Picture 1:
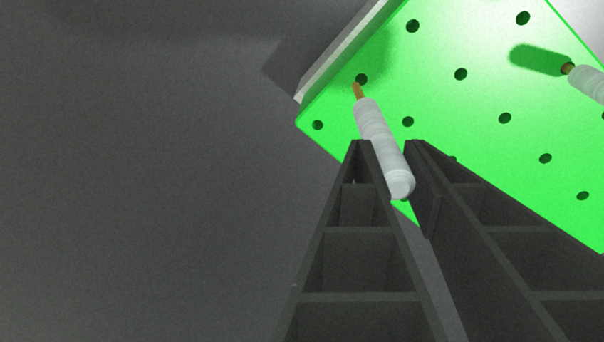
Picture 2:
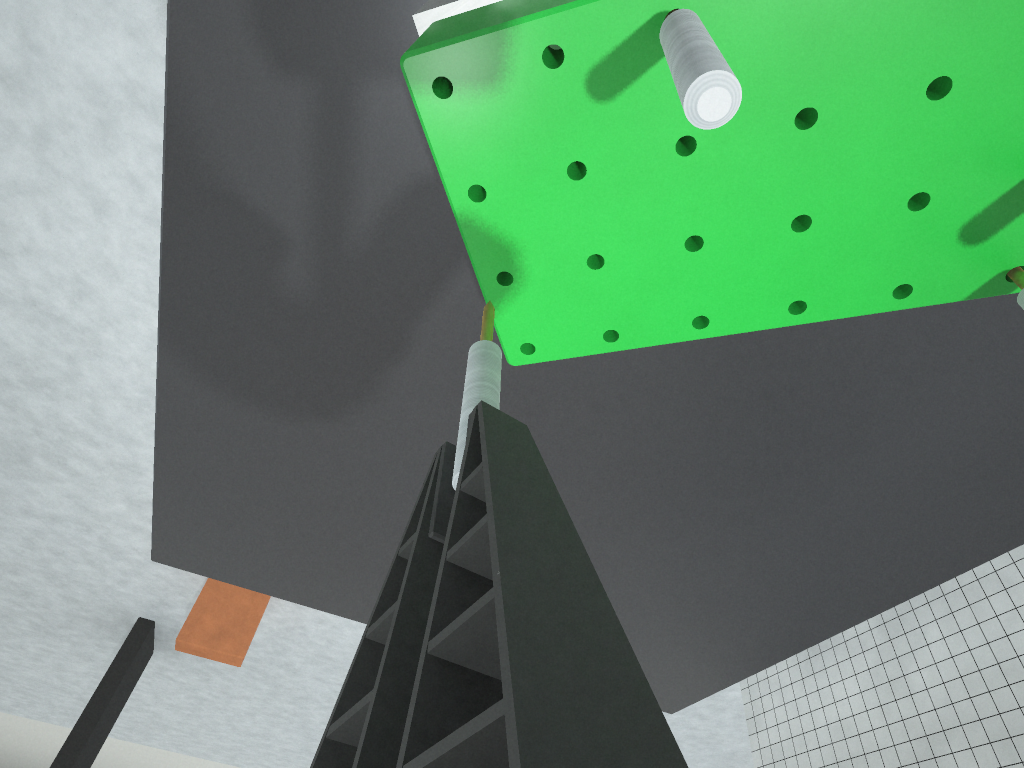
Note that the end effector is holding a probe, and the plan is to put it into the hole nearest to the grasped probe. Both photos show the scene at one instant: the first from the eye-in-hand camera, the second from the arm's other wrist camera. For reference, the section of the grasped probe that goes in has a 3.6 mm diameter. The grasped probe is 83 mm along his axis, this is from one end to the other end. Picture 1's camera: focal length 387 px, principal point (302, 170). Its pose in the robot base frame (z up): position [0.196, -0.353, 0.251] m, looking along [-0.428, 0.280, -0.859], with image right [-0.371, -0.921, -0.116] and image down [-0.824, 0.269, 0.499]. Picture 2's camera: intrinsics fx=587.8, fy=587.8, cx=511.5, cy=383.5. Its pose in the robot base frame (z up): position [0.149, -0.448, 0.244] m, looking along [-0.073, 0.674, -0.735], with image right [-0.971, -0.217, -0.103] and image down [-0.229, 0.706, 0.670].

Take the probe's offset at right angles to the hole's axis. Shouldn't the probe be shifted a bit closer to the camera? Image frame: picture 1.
No
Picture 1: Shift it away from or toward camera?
Away
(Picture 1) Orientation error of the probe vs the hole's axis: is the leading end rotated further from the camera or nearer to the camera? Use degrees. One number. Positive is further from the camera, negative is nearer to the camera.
-2
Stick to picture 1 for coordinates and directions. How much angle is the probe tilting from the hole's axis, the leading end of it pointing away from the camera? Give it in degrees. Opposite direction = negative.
-2
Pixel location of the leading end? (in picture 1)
(354, 82)
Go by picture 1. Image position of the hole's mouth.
(361, 79)
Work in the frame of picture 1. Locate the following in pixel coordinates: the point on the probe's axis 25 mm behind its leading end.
(362, 103)
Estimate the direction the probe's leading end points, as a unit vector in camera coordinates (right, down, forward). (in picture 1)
[-0.02, -0.52, 0.86]
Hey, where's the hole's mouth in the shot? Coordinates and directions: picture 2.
(504, 278)
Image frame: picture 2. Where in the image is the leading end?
(489, 301)
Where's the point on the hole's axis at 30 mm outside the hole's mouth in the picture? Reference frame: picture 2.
(493, 333)
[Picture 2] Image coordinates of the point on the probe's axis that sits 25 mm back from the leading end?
(486, 343)
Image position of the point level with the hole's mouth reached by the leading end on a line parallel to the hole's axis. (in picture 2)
(494, 282)
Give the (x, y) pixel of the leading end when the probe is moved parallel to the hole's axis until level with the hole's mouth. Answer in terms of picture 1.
(354, 74)
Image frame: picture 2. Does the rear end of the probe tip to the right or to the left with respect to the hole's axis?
right
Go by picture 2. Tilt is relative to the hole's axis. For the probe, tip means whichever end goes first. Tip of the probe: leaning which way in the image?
Left
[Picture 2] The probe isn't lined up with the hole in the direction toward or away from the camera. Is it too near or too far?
Too far
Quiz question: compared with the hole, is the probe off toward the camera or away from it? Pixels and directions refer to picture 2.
Away from it
